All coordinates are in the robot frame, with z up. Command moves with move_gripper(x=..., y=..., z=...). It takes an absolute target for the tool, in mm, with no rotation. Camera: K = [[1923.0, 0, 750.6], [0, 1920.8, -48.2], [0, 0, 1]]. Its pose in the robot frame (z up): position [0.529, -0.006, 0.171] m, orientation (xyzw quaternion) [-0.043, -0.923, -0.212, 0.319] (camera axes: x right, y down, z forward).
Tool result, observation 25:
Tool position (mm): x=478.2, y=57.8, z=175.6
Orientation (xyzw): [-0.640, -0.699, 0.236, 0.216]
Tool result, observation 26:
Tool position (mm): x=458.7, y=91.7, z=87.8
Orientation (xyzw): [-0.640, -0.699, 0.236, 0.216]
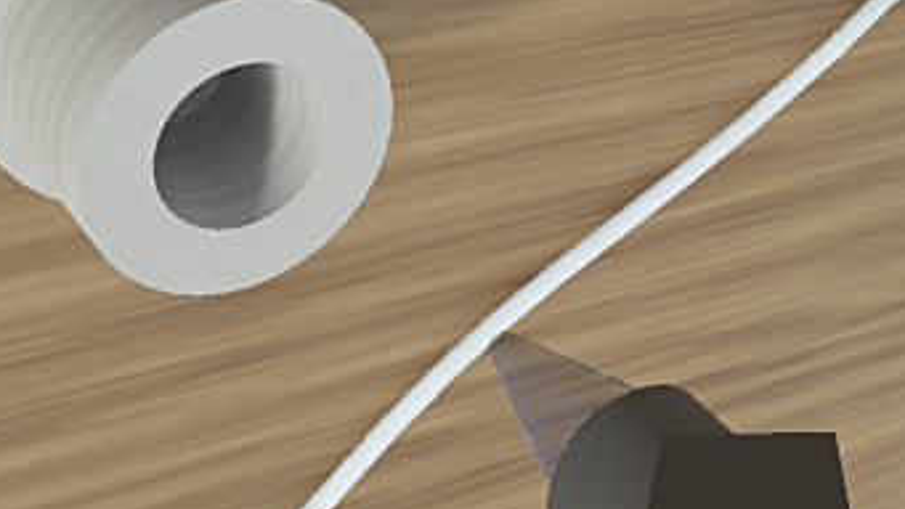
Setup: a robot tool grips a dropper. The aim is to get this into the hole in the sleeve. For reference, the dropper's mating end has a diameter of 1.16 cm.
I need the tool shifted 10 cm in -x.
move_gripper(x=358.7, y=91.7, z=87.8)
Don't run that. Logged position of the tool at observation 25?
x=478.2, y=57.8, z=175.6
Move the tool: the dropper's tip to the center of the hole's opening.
move_gripper(x=476.1, y=72.1, z=78.2)
